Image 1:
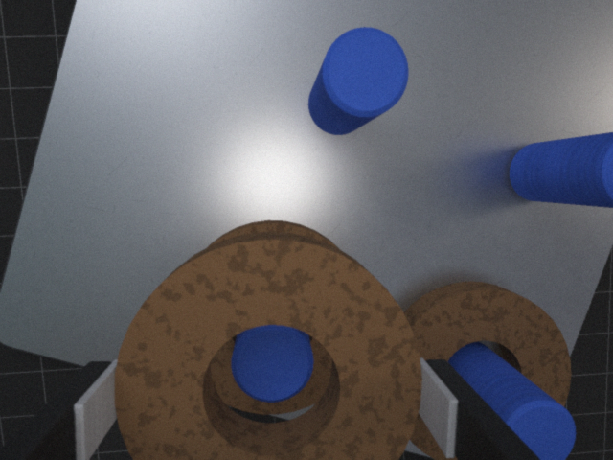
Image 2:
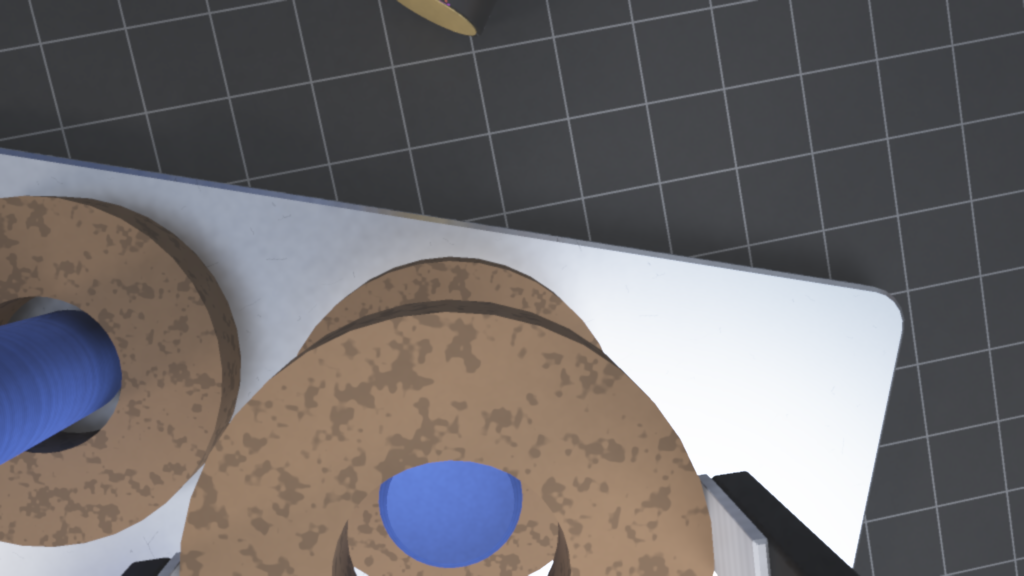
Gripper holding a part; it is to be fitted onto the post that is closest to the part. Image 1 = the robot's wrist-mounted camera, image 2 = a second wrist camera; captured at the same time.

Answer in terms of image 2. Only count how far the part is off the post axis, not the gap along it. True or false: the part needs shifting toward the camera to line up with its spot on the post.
True

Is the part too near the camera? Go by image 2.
No
